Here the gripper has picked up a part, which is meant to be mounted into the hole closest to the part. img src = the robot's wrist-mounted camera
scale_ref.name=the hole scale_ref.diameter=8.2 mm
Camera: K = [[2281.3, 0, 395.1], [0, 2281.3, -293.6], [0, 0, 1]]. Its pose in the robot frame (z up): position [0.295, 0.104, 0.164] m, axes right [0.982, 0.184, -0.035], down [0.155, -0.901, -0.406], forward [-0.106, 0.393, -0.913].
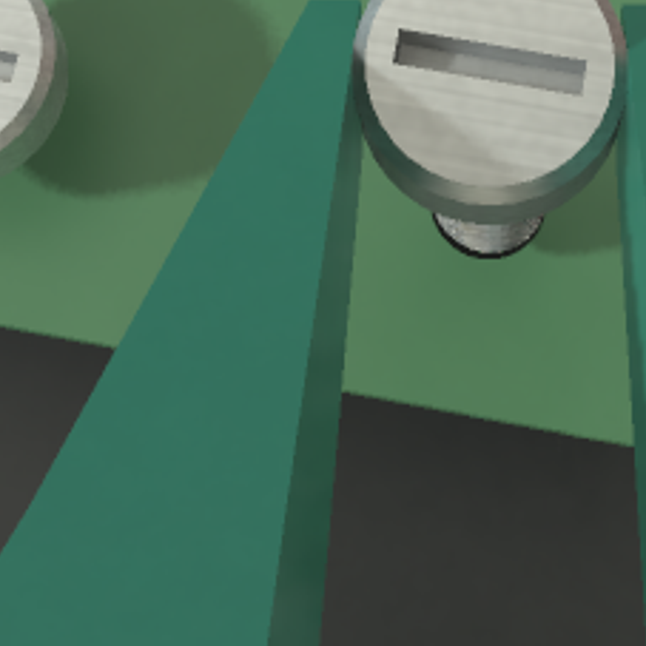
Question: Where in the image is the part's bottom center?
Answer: [490, 196]

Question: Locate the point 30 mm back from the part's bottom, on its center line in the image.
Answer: [489, 83]

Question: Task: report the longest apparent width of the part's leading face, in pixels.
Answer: 113 px

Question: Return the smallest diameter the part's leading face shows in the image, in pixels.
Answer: 111 px

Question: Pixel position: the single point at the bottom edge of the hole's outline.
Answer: [489, 259]

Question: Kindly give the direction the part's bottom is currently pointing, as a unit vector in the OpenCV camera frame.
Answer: [0.04, 0.41, 0.91]

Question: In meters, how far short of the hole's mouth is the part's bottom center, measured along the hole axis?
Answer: Hard to tell when looking along the axis: roughly 0.001 to 0.018 m. A side view would settle it.

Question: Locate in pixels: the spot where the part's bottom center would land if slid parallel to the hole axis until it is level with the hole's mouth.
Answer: [490, 210]

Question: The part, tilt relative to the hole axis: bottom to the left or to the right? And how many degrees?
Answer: right, 0.2°

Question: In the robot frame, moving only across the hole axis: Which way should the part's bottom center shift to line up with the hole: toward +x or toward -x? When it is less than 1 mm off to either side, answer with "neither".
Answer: neither

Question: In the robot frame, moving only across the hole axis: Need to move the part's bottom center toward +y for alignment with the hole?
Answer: yes

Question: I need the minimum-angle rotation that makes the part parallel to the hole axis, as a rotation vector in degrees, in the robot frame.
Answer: [0, 0, 0]

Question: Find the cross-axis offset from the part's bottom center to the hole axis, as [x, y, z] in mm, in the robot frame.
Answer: [-0.2, 0.7, 0.0]

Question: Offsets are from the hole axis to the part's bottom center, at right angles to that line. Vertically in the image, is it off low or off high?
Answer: Low

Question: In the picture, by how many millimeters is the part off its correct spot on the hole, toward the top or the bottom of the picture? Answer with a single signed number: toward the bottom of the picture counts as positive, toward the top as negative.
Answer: +1 mm
